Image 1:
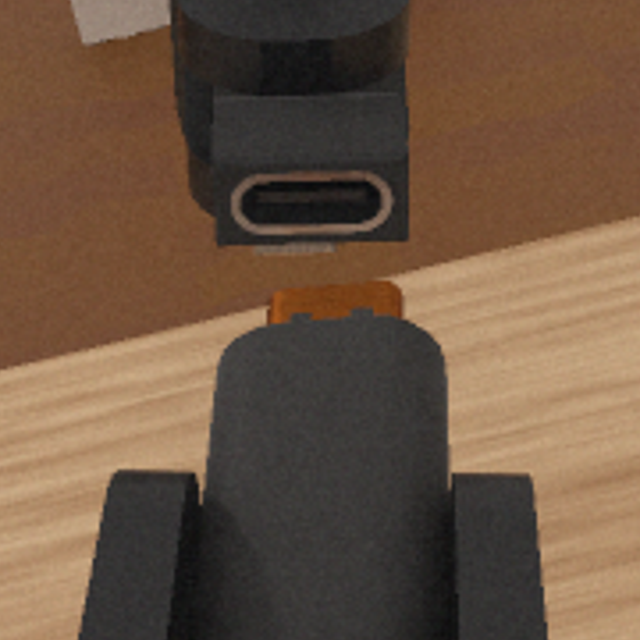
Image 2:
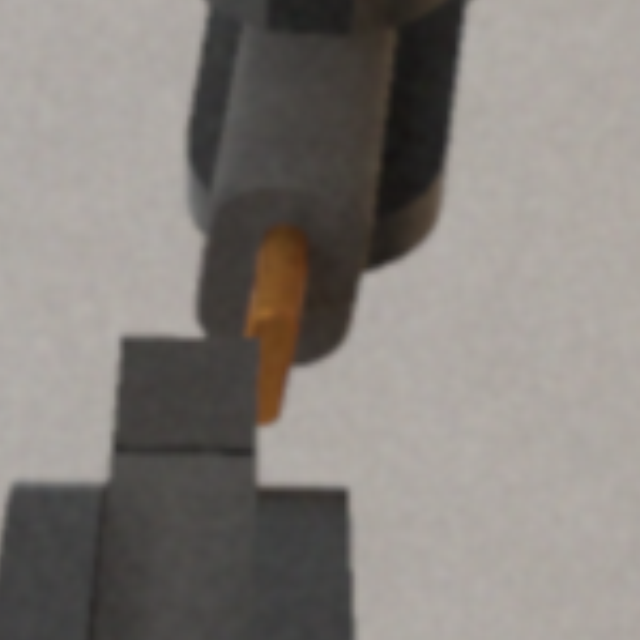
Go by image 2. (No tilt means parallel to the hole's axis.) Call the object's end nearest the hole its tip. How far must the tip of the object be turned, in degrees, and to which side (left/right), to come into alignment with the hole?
5 degrees, right
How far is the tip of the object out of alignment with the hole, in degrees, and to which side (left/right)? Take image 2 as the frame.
5 degrees, left
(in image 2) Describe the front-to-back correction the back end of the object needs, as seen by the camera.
Leaning away from the camera
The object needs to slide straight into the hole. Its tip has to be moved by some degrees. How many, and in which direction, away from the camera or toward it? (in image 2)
4 degrees, toward the camera.
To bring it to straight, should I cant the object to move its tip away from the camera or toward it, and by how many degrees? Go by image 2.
Tip toward the camera, 4°
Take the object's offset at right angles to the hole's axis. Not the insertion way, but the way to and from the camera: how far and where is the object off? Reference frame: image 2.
1.2 mm too far from the camera
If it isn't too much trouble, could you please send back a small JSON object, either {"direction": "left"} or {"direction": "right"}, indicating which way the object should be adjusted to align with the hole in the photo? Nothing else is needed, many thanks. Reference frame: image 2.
{"direction": "left"}
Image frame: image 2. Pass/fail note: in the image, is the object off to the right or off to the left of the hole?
Off to the right
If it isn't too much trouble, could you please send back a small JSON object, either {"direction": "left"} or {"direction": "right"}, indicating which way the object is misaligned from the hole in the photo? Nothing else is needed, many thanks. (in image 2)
{"direction": "right"}
